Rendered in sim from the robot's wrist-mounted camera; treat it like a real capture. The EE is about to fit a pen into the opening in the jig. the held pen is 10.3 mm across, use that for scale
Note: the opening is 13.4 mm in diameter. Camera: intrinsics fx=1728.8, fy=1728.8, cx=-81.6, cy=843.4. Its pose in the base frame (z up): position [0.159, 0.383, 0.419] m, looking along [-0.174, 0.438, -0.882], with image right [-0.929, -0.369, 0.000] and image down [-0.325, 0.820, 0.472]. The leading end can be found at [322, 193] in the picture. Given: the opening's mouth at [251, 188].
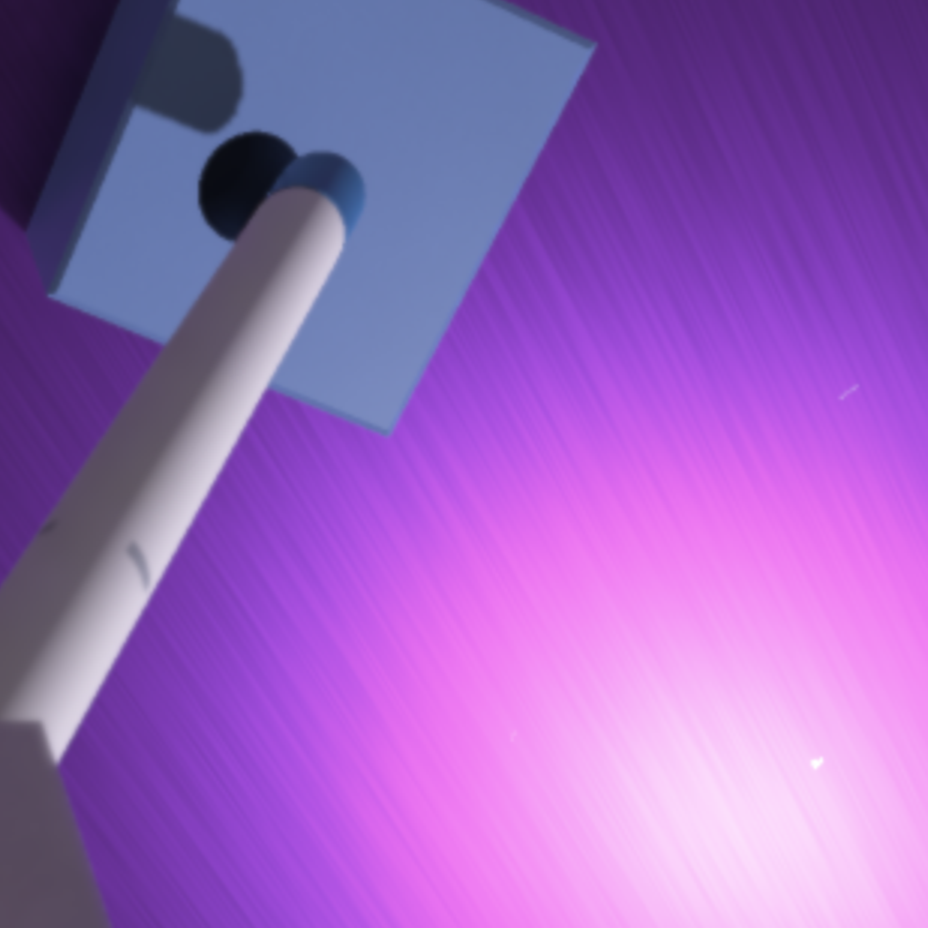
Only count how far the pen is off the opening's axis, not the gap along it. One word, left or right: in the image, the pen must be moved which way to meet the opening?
left

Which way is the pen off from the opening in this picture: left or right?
right

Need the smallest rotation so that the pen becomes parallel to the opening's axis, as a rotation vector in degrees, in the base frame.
[19, -16, 0]

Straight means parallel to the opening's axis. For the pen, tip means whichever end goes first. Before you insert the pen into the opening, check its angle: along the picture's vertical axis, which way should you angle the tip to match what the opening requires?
Down

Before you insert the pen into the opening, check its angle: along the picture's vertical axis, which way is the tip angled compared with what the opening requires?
Up

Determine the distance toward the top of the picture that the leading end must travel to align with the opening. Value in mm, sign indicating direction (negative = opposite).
-1.6

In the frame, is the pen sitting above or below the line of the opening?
Above

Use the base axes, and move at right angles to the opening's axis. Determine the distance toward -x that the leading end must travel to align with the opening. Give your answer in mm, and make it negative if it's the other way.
-4.4

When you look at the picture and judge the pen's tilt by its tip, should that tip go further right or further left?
The tip should go further left.
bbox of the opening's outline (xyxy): [197, 131, 304, 244]
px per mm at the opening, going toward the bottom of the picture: 8.5
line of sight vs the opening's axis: 12.6 degrees
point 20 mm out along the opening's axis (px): [280, 212]
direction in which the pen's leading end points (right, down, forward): [0.37, -0.61, 0.70]

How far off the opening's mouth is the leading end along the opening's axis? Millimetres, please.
Unclear when looking along the axis: about 0 to 24 mm. A side view would settle it.
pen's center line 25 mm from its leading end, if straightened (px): [372, 227]
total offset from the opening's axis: 5.5 mm
